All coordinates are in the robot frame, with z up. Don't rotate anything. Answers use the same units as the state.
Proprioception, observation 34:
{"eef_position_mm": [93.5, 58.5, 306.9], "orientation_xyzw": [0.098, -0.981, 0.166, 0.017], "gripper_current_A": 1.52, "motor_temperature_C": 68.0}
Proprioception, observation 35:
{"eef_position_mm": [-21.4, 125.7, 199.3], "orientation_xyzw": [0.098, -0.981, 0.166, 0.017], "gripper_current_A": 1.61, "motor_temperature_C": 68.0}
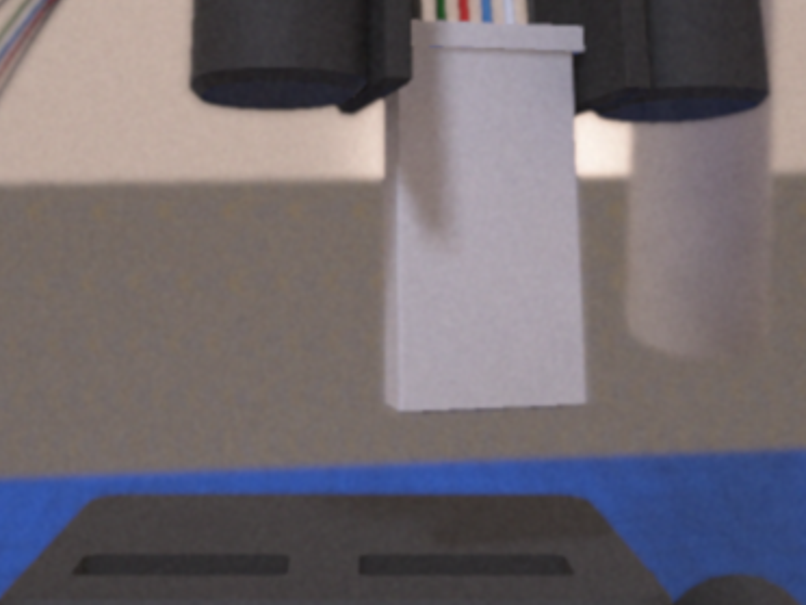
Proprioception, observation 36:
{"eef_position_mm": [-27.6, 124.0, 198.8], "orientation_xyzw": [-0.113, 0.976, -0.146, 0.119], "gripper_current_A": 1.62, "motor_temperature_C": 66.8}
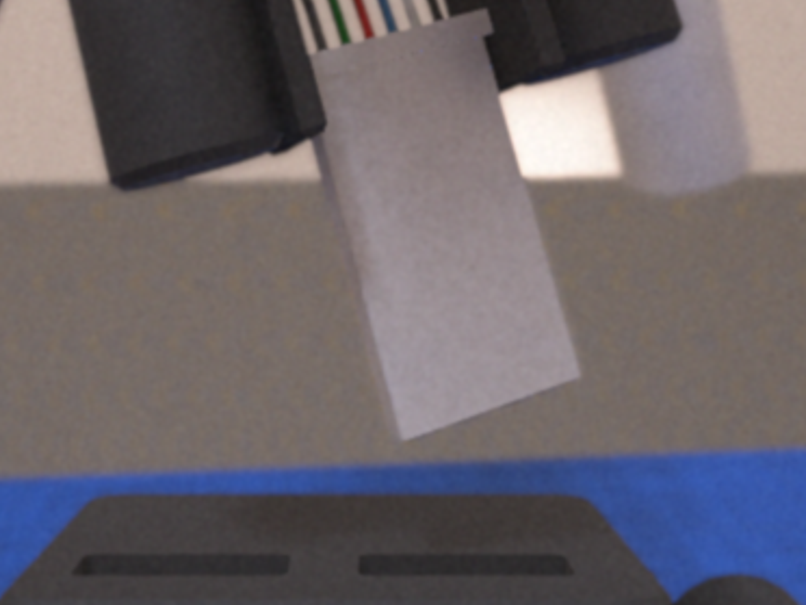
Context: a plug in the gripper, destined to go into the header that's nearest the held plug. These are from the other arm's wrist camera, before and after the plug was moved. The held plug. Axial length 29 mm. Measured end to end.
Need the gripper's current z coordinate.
198.8 mm
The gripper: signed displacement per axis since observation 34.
[-121.1, 65.5, -108.1]
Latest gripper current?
1.62 A
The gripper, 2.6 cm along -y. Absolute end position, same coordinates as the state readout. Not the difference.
[-27.6, 98.0, 198.8]
